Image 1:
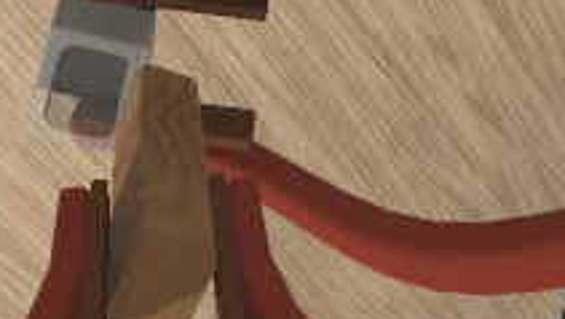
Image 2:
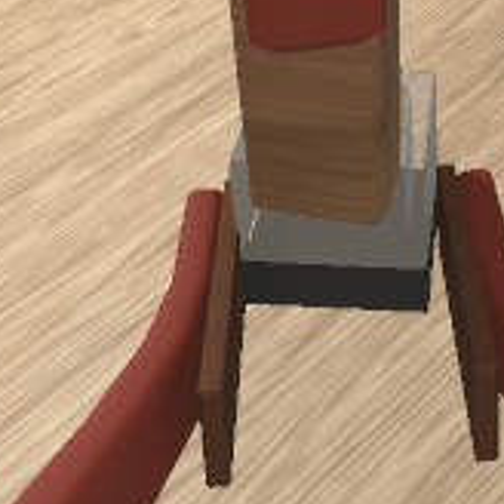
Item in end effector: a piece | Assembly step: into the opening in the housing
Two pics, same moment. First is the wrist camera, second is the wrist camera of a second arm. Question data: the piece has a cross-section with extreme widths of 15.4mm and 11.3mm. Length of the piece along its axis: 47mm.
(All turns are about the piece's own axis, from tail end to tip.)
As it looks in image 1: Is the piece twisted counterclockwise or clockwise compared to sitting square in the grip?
clockwise

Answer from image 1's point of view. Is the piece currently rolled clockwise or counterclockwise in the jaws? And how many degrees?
clockwise, 23°
